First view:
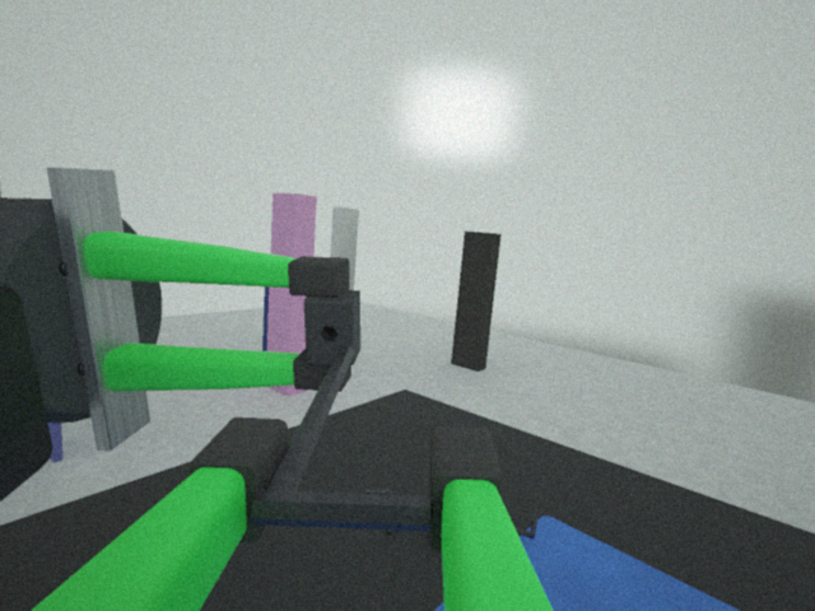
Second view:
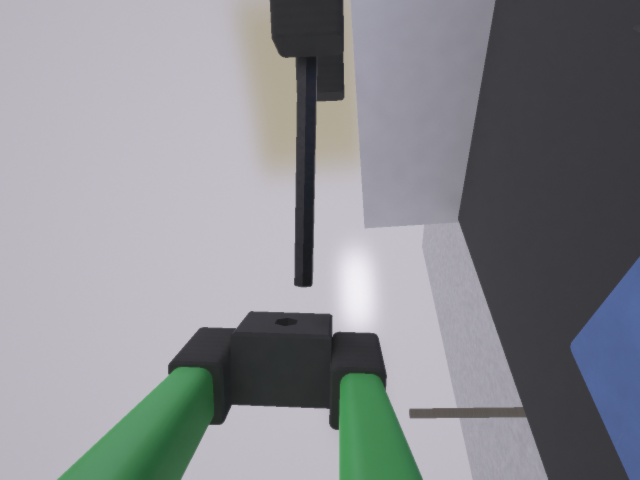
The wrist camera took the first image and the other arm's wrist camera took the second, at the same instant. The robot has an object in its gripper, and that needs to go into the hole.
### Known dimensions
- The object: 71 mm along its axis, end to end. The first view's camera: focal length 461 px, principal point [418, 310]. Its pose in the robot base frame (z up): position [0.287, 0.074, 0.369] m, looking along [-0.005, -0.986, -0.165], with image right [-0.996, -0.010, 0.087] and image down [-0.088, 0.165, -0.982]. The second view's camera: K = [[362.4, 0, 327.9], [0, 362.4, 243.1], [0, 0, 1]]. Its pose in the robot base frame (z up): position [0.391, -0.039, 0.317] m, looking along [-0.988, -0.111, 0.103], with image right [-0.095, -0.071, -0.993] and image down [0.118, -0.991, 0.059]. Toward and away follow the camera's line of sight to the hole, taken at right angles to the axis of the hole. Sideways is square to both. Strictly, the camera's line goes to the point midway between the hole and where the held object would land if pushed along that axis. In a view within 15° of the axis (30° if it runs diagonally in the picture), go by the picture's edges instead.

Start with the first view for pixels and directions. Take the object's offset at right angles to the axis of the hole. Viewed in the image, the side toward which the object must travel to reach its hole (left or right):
Left
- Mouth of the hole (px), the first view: [329, 334]
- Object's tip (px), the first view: [346, 352]
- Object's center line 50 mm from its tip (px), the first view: [303, 442]
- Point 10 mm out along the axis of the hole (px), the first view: [321, 344]
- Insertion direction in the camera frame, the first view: [0.03, -0.26, 0.97]
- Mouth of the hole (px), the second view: [286, 321]
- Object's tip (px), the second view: [303, 285]
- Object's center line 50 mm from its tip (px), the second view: [307, 69]
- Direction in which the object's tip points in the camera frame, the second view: [-0.02, 0.99, 0.12]
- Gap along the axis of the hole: 6.9 mm
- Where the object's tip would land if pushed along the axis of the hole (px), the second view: [303, 313]
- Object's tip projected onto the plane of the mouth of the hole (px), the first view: [350, 344]
